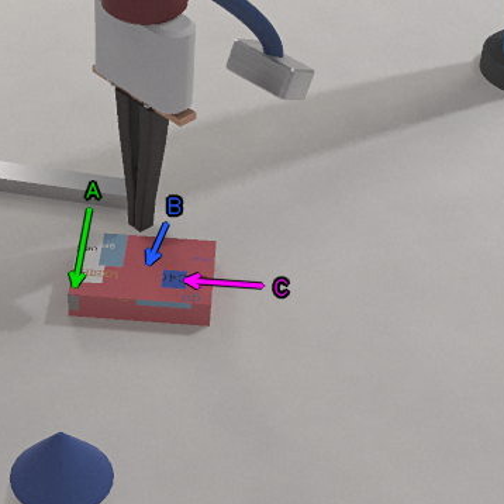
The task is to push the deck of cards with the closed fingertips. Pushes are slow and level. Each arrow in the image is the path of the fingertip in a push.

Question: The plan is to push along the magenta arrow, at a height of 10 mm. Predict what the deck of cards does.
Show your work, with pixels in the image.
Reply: The push goes from (261, 285) to (186, 280).
In the image, it goes mostly left.
The center of mass is at (143, 277).
The push's line passes through the center of mass.
Pushing left, through the center of mass, slides it with almost no turn.
Answer: It slides along with almost no turn.
